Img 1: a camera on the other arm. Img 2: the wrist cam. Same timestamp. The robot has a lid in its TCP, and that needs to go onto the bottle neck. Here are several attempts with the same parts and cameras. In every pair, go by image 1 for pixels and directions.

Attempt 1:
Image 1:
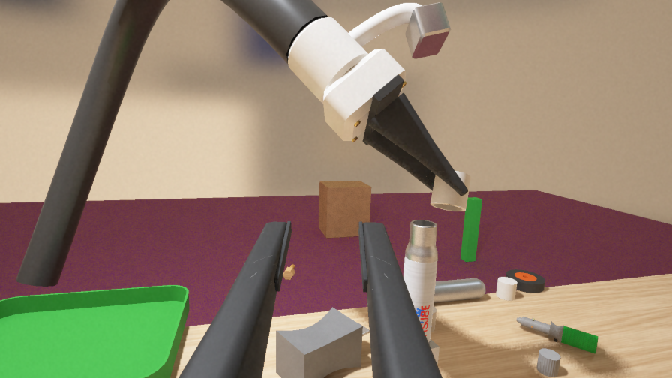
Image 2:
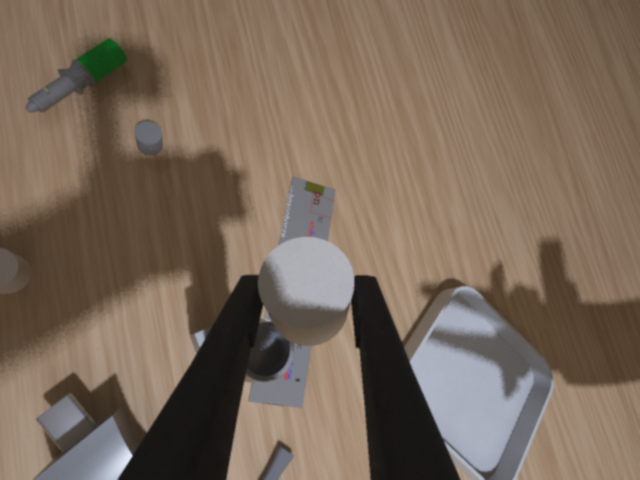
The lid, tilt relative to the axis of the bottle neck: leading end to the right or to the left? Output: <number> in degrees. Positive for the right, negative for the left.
-4.9
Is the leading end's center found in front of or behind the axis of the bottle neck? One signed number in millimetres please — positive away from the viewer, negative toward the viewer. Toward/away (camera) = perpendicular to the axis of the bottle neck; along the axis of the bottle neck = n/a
-5.1

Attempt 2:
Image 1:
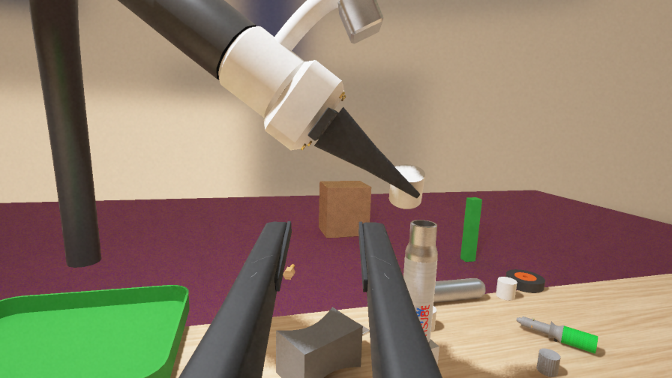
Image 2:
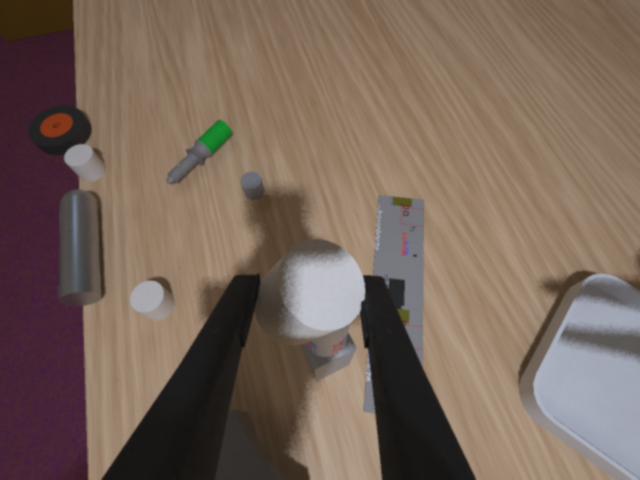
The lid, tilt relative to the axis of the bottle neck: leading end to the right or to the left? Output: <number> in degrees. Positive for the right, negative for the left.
-3.0
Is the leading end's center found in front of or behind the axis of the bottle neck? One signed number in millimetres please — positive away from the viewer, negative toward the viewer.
8.3

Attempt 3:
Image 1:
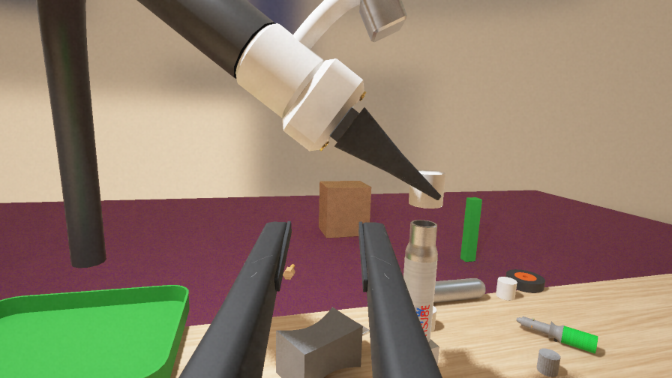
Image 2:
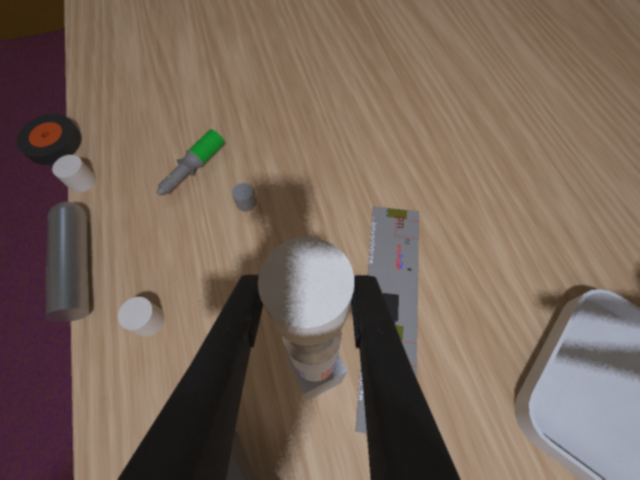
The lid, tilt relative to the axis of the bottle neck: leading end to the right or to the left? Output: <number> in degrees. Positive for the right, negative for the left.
0.0
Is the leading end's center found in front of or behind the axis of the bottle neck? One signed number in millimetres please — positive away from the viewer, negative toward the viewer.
0.0

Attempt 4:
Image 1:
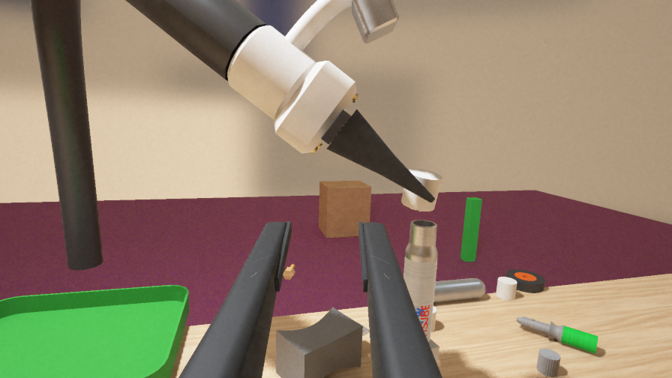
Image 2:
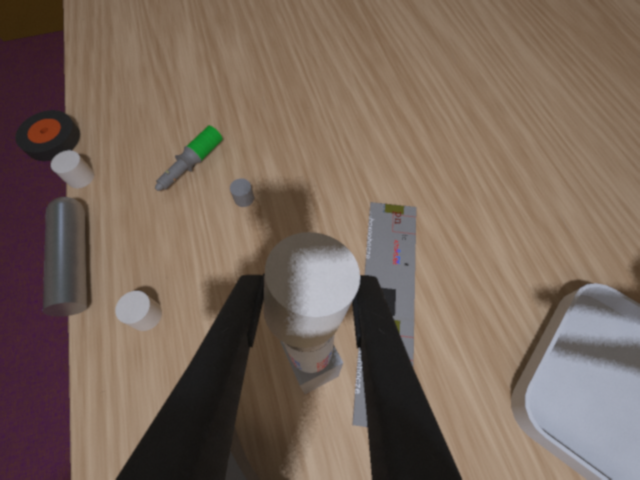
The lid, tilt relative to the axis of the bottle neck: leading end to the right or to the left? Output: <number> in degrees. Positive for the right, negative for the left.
-8.9
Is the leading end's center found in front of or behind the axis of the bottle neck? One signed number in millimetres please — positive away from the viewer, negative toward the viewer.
-1.6
